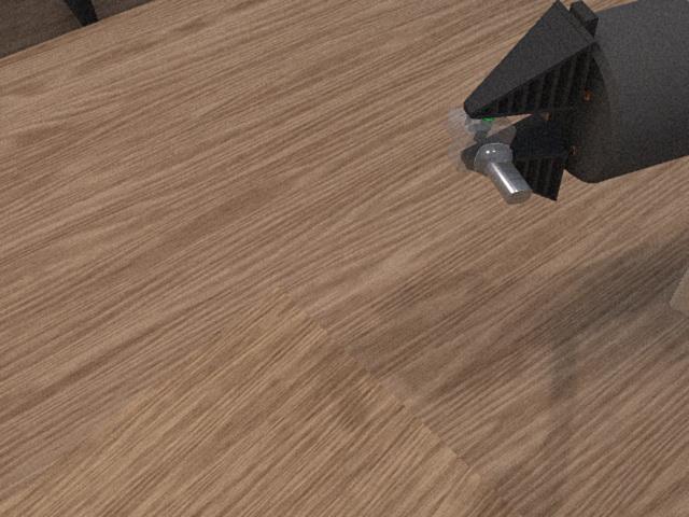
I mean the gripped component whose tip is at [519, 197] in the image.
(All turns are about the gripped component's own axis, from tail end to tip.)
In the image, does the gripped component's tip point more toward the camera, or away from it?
toward
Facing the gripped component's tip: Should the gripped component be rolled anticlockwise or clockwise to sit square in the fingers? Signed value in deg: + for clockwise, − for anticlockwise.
-17
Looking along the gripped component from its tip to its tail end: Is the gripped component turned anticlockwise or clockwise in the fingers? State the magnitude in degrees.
clockwise, 17°
